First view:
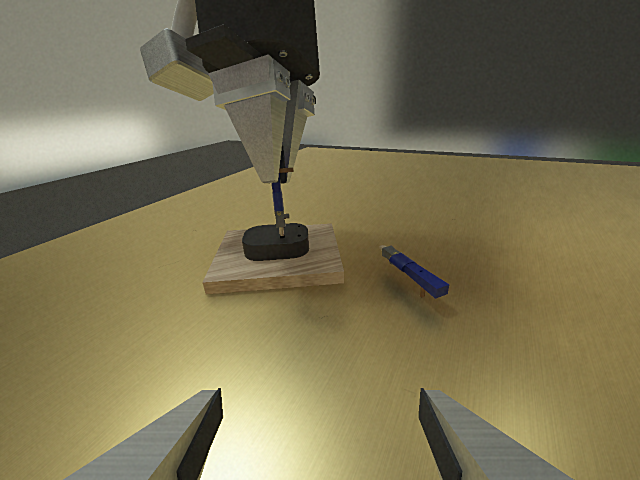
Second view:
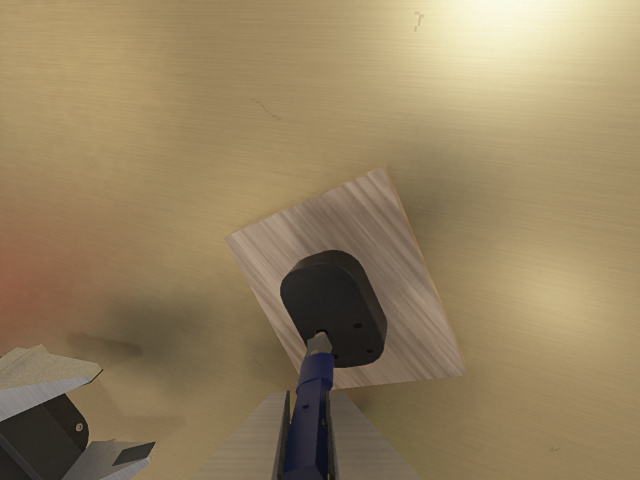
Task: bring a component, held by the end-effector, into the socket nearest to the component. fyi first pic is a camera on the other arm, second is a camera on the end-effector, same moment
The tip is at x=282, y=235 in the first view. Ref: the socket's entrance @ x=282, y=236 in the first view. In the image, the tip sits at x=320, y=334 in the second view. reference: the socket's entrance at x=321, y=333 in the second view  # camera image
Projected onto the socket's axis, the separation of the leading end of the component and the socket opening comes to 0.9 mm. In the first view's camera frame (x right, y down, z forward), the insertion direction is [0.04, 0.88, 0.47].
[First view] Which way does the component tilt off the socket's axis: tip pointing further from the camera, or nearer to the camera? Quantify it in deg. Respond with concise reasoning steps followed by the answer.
If it were straight, the component would be seen about 64° from end-on
It's seen about 80° from end-on
Its rear end leans 80 - 64 = 16° further from the camera, so its tip points nearer to the camera
=> Nearer, 16°

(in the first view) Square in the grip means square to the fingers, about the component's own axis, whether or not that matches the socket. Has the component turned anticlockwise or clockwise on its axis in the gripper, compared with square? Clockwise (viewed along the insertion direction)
Anticlockwise
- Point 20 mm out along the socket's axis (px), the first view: x=279, y=209
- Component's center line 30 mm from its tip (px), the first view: x=277, y=191
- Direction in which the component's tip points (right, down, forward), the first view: [0.08, 0.97, 0.21]
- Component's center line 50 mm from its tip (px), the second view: x=306, y=449
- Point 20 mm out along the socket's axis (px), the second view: x=304, y=370
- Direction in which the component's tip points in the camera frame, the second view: [0.10, -0.25, 0.96]
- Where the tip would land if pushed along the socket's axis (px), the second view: x=321, y=333
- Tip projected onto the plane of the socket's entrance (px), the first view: x=282, y=236

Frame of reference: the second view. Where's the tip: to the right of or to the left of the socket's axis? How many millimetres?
Left, 0.1 mm

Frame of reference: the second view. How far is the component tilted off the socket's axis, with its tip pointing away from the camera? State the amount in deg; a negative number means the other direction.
12

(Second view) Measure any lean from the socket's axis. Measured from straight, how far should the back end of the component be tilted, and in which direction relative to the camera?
12°, away from the camera
